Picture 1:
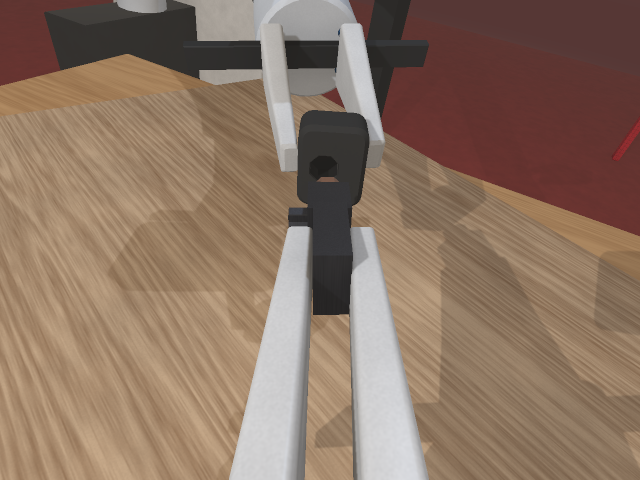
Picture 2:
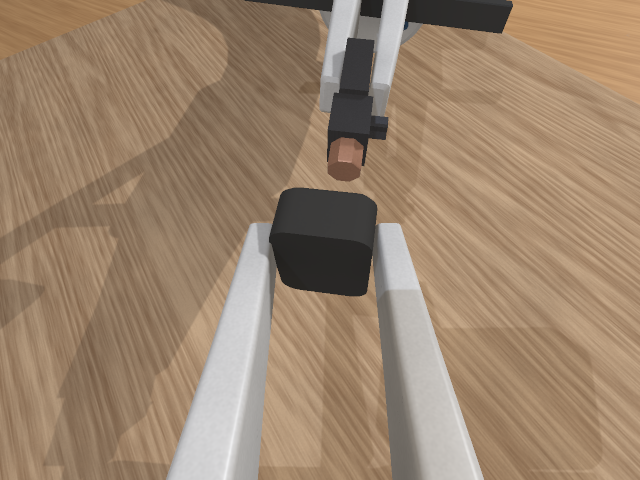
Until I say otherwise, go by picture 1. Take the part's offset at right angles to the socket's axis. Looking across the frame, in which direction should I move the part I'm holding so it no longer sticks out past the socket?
To the left.

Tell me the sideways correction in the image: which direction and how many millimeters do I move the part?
Left, 1.4 mm

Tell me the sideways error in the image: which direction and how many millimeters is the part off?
Right, 1.4 mm

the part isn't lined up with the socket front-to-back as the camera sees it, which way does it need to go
back, away from the camera

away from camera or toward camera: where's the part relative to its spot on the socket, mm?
toward camera, 1.8 mm

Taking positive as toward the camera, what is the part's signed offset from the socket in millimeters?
+1.8 mm

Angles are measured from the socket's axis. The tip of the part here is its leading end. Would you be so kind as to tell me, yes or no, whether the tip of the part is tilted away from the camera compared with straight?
Yes

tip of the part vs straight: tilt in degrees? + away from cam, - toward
+3°
